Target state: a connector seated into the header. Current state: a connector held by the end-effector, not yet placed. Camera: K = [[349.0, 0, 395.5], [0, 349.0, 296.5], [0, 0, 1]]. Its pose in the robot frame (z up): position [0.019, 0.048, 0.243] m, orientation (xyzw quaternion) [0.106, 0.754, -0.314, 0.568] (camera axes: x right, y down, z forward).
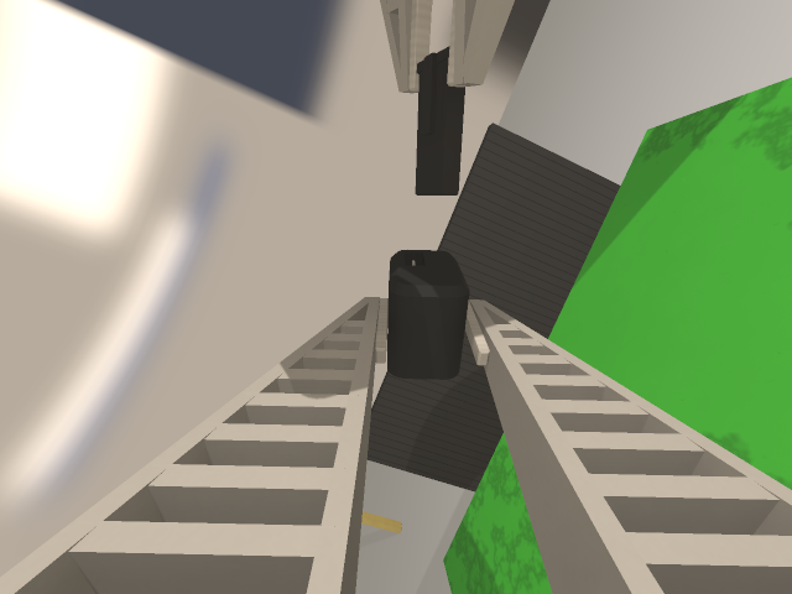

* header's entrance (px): (414, 258)
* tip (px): (436, 195)
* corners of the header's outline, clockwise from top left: (404, 252), (422, 252), (425, 265), (404, 265)
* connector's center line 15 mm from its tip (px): (439, 127)
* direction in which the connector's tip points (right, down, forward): [-0.02, 0.96, 0.27]
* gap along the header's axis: 18.8 mm
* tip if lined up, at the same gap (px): (417, 190)
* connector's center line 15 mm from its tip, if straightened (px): (441, 126)
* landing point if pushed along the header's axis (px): (430, 268)

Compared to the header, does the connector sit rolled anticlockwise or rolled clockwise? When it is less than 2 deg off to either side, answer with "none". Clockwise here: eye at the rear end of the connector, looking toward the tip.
anticlockwise

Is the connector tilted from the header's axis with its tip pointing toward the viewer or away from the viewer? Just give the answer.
toward

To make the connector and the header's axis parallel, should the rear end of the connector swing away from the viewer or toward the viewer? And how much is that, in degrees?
10 deg toward

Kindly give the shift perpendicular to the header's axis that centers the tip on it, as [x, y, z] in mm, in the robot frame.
[4.9, -5.6, 3.8]

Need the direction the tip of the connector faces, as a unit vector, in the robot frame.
[0.71, 0.60, -0.36]

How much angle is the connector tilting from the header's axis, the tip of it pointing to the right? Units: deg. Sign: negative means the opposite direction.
1

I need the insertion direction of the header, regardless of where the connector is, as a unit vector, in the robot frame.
[0.81, 0.46, -0.36]

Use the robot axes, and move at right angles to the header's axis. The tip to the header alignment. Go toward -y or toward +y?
-y

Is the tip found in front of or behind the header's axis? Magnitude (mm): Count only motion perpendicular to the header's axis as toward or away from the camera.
6.9 mm in front

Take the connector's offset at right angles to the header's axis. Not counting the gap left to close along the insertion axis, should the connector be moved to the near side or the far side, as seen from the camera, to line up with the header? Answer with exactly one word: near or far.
far
